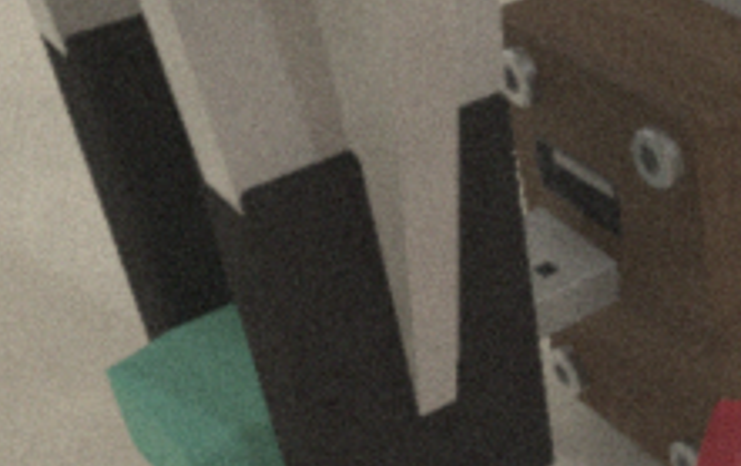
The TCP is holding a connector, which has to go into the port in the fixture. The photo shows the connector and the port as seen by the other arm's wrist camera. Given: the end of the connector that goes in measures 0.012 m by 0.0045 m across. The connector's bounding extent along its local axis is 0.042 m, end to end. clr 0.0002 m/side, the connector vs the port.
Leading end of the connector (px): x=581, y=252
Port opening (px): x=576, y=184
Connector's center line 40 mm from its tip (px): x=177, y=443
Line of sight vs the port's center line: 64°
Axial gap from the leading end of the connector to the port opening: 1.8 mm
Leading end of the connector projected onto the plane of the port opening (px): x=597, y=245
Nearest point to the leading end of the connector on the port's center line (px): x=560, y=191
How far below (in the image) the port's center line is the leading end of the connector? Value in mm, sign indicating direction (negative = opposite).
5.9
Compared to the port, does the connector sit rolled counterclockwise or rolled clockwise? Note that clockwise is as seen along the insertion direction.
Clockwise
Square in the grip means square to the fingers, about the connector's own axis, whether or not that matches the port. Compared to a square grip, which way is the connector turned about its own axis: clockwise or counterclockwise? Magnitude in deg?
0°
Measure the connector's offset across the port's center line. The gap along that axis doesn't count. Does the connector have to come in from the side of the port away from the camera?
Yes
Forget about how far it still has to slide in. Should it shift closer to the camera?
Yes
